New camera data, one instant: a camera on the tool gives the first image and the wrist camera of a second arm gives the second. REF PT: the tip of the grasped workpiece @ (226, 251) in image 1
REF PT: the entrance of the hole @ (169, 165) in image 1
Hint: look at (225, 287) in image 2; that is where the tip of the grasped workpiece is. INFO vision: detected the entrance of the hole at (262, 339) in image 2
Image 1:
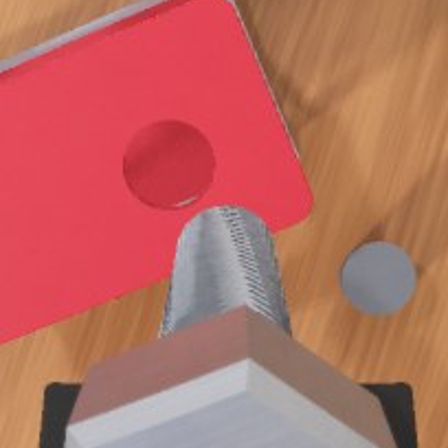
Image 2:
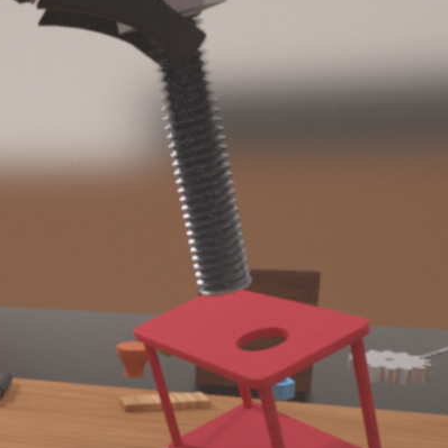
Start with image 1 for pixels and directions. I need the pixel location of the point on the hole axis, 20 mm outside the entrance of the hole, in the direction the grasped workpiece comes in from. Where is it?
(168, 185)

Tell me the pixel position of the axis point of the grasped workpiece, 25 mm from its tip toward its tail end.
(226, 285)

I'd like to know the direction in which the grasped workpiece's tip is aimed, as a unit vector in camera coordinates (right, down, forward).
[0.00, -0.10, 0.99]

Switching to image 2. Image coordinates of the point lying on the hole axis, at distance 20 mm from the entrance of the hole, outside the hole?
(251, 293)

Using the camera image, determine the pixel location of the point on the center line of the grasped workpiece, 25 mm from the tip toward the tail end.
(212, 223)

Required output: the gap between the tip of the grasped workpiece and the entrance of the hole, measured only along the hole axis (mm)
29.9

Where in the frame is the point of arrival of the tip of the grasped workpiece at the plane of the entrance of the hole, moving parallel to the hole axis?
(242, 357)

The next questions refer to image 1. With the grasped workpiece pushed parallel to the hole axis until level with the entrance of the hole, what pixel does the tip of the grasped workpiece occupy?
(220, 214)

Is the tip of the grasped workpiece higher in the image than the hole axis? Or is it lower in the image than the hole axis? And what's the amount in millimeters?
11.4 mm lower

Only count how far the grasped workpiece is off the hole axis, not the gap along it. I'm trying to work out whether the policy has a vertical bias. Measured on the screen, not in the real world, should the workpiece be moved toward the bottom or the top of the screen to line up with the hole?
Top

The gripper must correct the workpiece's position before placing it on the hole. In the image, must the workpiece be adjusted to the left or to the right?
To the left

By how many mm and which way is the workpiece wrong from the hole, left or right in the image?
11.5 mm right

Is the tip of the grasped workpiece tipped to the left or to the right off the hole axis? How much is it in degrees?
3° right

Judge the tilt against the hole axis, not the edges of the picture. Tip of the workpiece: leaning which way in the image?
Right

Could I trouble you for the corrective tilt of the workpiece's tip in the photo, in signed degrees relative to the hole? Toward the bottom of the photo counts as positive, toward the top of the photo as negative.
-3°

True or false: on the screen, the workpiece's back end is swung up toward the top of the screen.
True

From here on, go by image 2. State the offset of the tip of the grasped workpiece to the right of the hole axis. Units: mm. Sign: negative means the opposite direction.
-9.0

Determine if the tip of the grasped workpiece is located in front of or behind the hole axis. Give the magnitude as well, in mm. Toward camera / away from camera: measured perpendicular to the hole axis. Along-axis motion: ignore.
13.4 mm in front

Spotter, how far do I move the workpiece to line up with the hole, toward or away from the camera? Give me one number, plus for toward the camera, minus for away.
-13.4 mm
